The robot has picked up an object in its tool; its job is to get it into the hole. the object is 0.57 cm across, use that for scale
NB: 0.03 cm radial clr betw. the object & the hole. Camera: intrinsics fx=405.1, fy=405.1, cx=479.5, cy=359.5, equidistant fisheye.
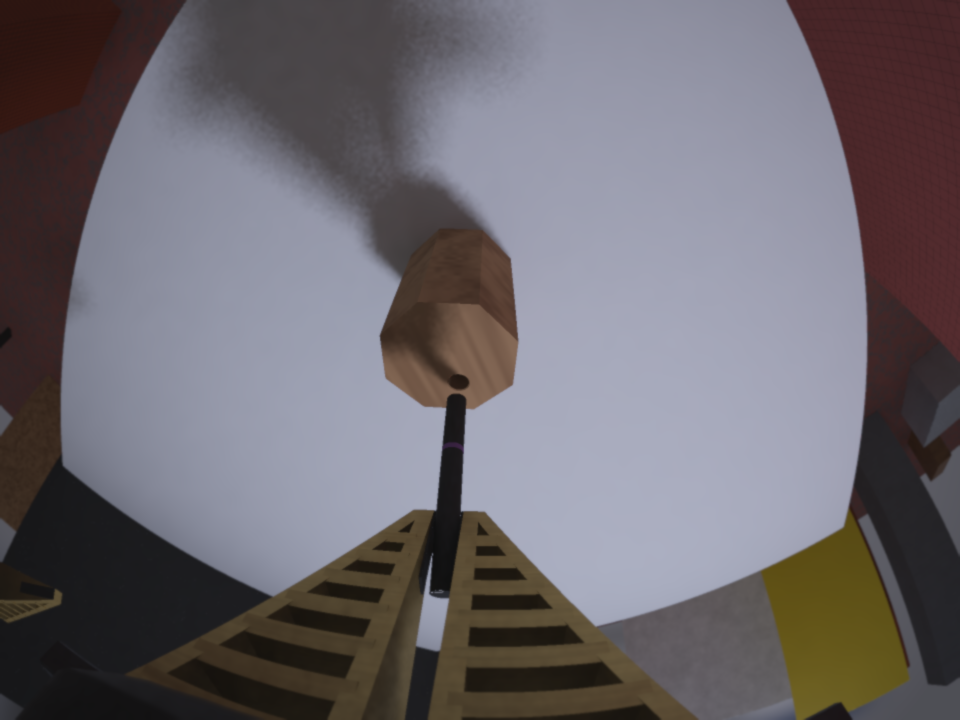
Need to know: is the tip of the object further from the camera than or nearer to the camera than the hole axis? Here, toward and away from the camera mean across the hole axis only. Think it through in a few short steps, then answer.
Tip at [456, 400], hole at [458, 382]
Gap along the axis ≈ 6.9 mm
Pushed straight in, it lands at [458, 384]
Its miss has a component of 1.7 px further from the camera
Scale that way ≈ 2.42 px/mm
Offset = 1.7 / 2.42 = 0.7 mm
Answer: further

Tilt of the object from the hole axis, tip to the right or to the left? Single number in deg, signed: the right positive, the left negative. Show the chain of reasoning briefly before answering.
Tip at [456, 400]
50 mm back along its center line: [445, 563]
If it were straight, that would be at [442, 563]
The difference has a component of 2.6 px to the right
At about 4.7 px/mm, that's 2.6 / 4.7 = 0.6 mm
Its back end leans asin(0.6 / 50) = 1° that way, so its tip points to the left
Answer: -1
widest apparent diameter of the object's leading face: 20 px
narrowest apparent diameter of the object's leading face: 14 px
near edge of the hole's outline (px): [459, 374]
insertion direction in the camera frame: [0.02, -0.63, 0.78]
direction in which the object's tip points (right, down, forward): [0.01, -0.63, 0.78]
